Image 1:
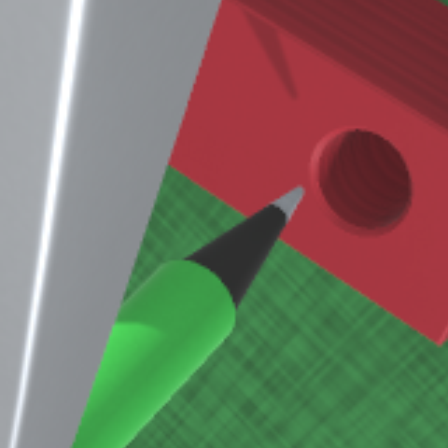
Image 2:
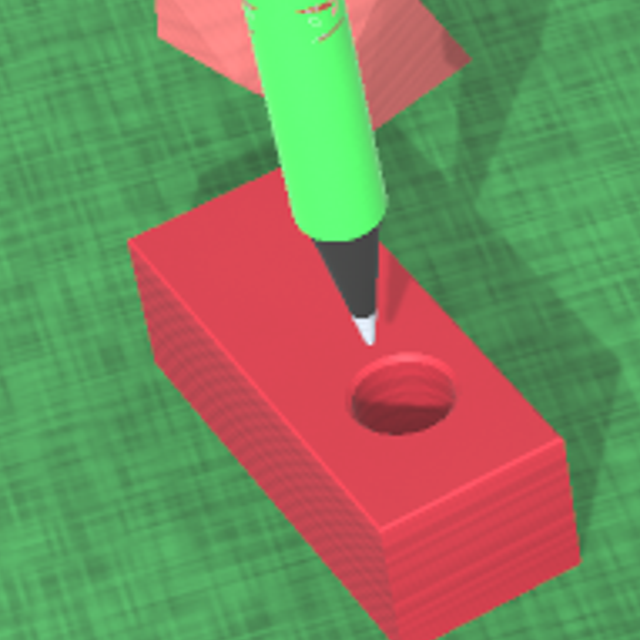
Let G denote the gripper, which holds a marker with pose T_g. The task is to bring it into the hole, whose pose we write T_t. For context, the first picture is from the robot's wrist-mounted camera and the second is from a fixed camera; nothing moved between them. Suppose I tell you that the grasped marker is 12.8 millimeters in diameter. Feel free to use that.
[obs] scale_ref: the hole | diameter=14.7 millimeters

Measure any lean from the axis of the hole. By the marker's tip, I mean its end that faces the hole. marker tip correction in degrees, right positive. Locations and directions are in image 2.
-1.5
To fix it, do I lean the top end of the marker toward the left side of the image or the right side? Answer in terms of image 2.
Right side
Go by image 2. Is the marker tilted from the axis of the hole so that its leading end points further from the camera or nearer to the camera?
Further
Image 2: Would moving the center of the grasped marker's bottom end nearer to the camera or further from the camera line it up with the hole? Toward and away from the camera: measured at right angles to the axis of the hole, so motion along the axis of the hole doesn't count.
Nearer
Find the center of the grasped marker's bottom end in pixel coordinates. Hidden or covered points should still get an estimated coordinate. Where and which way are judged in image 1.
x=300, y=190
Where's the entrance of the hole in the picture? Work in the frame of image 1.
x=359, y=182
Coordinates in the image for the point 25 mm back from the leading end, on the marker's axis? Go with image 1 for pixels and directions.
x=207, y=287
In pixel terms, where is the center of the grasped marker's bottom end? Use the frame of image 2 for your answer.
x=370, y=341
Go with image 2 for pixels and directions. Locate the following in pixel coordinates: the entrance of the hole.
x=402, y=393
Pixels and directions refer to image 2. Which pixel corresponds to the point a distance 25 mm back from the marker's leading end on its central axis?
x=343, y=223
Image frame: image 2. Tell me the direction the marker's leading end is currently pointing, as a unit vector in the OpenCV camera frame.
[0.08, 0.57, 0.82]
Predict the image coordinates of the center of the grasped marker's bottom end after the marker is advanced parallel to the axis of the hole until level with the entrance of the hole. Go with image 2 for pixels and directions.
x=376, y=376
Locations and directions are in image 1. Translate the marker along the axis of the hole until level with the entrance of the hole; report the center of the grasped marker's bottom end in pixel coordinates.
x=327, y=170
